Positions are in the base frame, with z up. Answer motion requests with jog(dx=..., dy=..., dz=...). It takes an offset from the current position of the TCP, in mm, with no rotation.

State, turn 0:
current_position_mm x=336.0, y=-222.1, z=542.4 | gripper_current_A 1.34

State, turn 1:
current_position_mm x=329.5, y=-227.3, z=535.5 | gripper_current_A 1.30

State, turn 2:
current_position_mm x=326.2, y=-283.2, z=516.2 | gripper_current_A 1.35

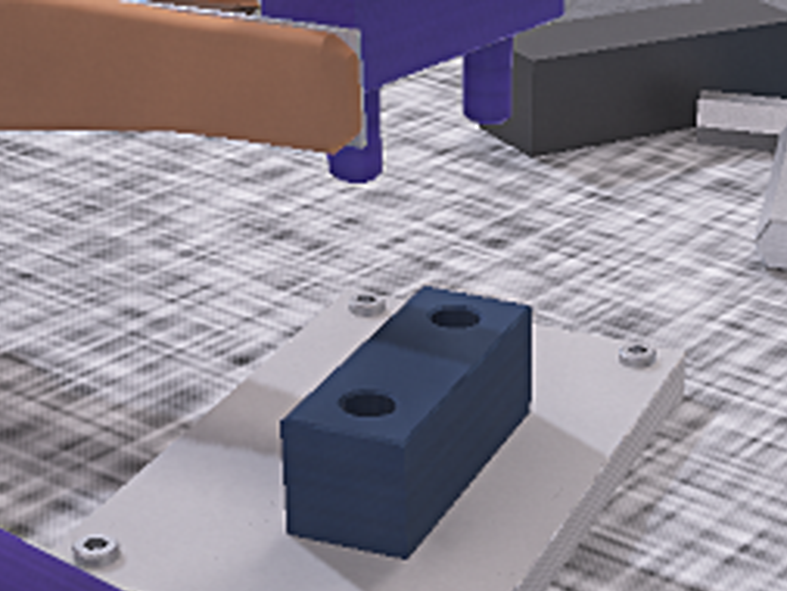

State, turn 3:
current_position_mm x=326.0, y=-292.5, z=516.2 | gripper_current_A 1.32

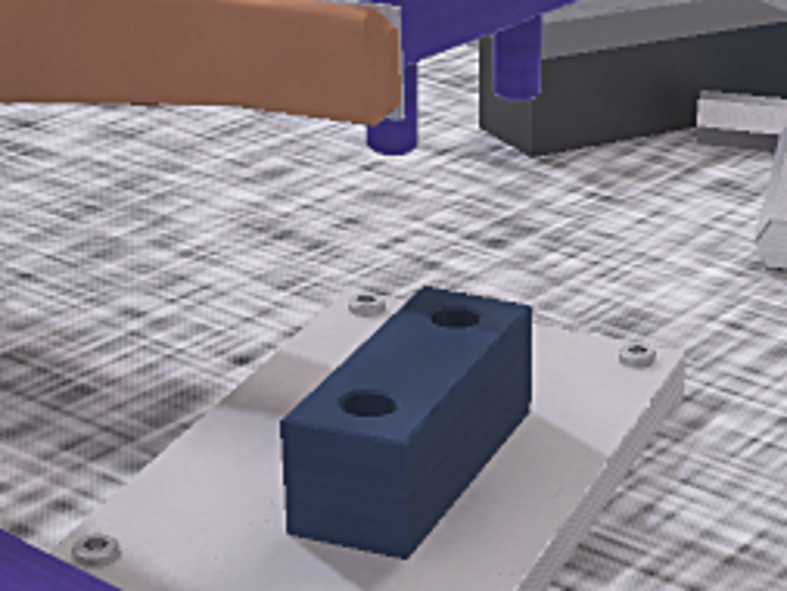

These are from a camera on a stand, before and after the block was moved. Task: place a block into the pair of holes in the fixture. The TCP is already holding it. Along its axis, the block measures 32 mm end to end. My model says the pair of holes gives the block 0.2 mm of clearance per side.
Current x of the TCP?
326.0
